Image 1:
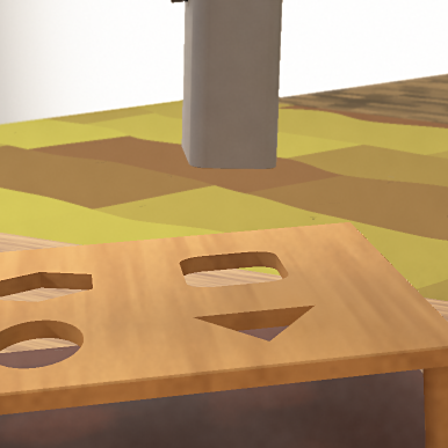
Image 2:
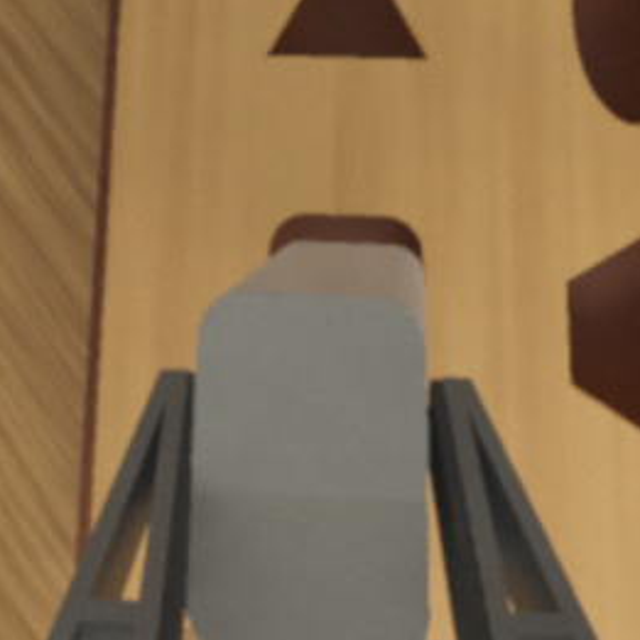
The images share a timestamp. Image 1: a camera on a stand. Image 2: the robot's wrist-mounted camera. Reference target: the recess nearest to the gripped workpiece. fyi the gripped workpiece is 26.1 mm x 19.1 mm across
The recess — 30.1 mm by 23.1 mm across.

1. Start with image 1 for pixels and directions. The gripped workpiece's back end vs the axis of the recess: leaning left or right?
right
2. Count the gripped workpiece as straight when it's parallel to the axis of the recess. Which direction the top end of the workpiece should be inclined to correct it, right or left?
It should be inclined to the left.
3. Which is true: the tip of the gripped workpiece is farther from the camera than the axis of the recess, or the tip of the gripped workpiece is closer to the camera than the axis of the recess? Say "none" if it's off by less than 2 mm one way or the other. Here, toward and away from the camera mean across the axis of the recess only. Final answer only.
none
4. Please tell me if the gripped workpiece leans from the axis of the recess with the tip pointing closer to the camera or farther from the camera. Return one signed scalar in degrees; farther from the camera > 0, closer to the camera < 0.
2.6
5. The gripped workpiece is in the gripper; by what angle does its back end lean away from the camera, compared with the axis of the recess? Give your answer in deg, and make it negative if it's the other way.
-2.6
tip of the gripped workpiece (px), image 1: (228, 156)
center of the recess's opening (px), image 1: (232, 268)
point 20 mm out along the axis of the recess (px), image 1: (226, 183)
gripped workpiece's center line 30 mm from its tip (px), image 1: (232, 21)
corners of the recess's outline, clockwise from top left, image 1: (177, 258), (273, 249), (292, 279), (188, 289)
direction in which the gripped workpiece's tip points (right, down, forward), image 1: [-0.06, 0.95, 0.31]
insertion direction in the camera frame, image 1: [0.04, 0.96, 0.28]
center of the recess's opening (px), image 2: (345, 324)
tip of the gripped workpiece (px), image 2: (347, 358)
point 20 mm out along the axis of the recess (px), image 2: (349, 359)
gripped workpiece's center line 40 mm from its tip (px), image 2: (317, 443)
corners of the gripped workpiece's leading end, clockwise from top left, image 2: (272, 239), (424, 246), (427, 486), (266, 475)
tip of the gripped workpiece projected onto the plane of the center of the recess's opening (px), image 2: (341, 312)
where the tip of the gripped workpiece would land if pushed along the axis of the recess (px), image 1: (236, 269)
